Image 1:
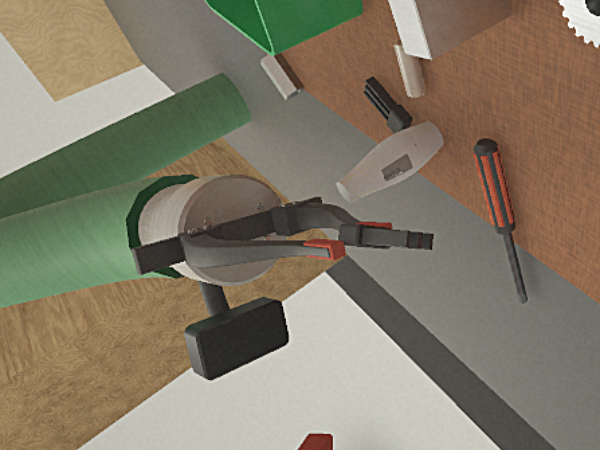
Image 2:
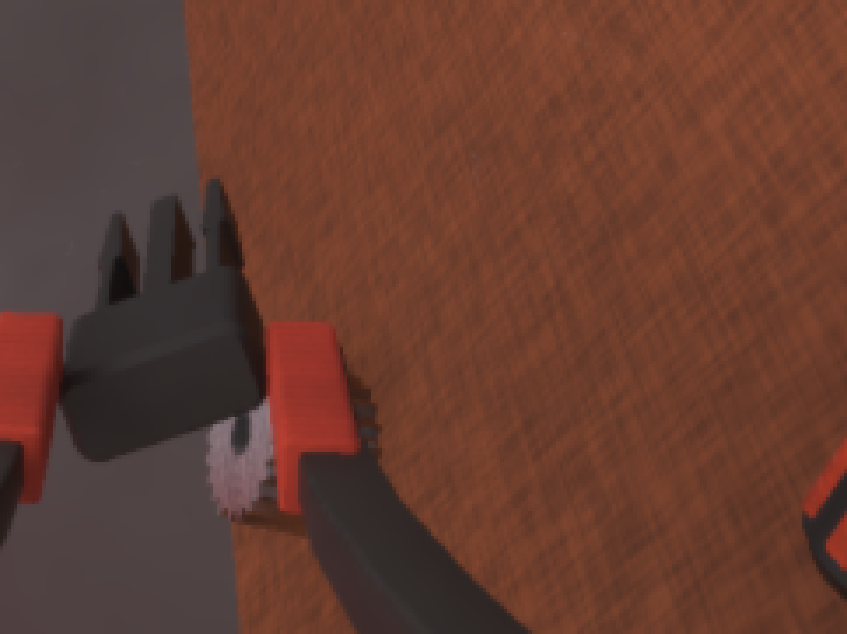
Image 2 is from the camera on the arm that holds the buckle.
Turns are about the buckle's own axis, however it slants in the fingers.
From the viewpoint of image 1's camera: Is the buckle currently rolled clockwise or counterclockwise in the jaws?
clockwise
